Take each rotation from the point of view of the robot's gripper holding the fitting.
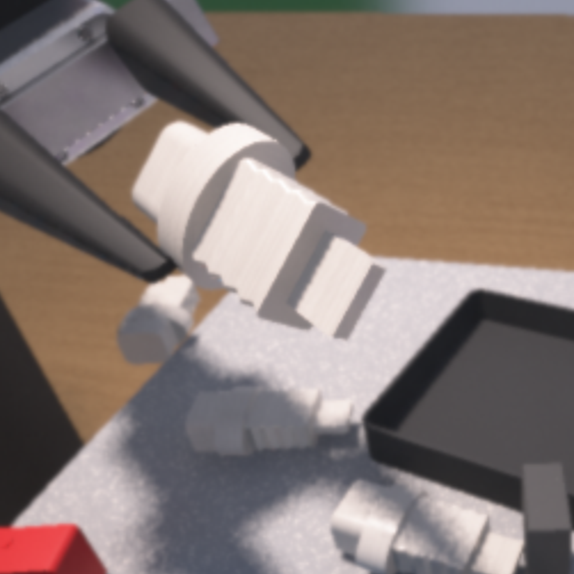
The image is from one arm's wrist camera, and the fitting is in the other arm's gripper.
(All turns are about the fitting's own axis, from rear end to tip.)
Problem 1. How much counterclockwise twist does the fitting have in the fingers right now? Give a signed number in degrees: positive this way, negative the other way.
-27

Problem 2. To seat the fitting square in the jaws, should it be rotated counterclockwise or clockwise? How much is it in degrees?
Counterclockwise, 27°
